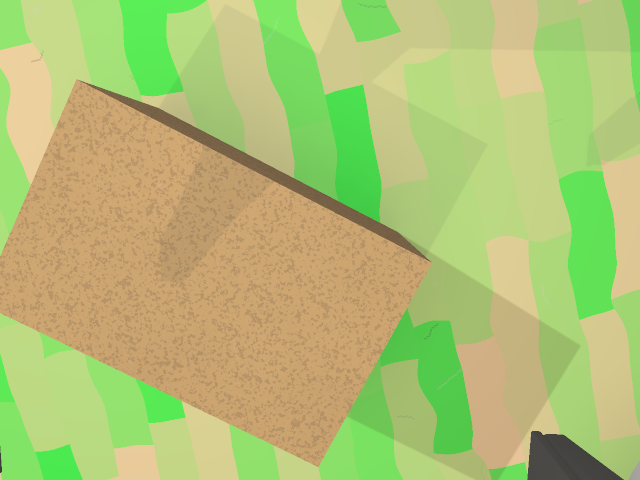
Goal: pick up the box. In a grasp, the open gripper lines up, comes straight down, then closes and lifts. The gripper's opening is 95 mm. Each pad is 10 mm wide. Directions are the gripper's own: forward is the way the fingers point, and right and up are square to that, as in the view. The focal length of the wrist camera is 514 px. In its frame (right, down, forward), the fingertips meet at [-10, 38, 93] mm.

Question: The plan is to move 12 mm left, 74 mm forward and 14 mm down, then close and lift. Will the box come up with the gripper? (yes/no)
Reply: no

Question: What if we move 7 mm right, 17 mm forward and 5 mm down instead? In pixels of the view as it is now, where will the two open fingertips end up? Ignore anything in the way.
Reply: [86, 425] and [530, 435]

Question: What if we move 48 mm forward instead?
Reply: [110, 350] and [459, 358]

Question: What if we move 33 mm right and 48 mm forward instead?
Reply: [230, 353] and [580, 361]
